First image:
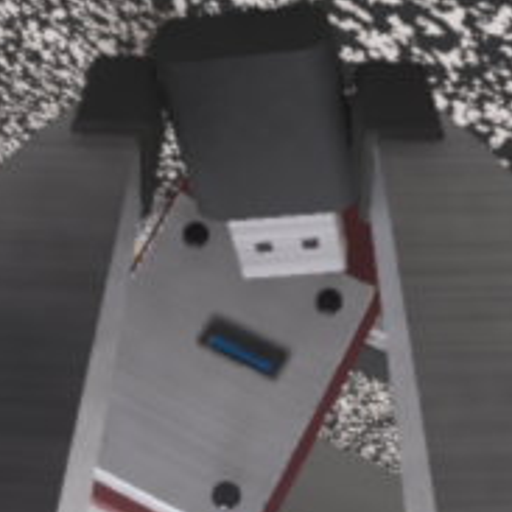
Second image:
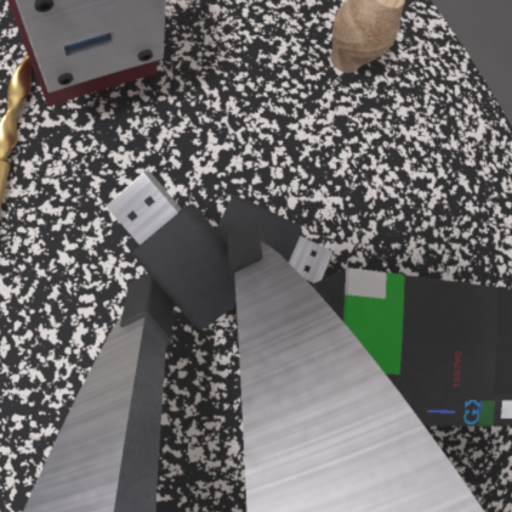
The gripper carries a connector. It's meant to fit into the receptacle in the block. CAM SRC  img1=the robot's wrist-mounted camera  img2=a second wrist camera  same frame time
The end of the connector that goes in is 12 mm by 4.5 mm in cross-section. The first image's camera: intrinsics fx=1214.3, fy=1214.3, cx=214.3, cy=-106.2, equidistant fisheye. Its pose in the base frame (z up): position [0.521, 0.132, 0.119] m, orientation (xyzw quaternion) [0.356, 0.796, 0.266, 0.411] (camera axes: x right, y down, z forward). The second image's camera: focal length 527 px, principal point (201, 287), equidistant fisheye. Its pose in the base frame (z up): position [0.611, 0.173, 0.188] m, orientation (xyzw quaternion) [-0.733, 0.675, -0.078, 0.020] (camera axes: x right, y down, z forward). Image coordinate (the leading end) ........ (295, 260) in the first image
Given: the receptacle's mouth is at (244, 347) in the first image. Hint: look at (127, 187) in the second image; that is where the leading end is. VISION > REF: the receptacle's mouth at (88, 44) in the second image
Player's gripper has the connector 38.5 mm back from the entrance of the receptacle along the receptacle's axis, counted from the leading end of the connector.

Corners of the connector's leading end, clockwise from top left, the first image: (245, 249), (346, 241), (346, 271), (243, 279)
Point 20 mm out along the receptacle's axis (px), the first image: (256, 313)
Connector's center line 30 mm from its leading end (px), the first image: (250, 77)
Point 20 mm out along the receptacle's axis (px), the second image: (110, 110)
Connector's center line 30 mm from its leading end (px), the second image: (212, 287)
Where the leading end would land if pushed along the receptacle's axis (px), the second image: (82, 52)
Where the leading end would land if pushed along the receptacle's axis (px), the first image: (264, 336)
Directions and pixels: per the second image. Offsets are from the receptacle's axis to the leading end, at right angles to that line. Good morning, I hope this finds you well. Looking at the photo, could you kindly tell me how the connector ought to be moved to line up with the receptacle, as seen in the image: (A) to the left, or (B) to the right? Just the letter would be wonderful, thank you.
B
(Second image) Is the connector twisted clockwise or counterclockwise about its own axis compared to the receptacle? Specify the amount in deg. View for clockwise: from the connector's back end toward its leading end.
Counterclockwise, 25°
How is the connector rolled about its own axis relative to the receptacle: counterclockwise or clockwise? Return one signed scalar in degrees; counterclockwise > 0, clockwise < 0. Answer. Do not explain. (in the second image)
25
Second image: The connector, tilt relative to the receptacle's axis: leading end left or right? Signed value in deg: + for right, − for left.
-22
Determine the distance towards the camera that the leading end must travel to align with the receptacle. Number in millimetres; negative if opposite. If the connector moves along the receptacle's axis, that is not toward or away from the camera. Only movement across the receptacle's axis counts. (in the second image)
2.7
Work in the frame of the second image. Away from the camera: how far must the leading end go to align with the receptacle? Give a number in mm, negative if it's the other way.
-2.7
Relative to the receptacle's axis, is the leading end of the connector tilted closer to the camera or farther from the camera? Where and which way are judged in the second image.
Closer
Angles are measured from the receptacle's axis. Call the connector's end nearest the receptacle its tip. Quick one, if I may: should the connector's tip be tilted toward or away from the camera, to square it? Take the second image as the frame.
Away
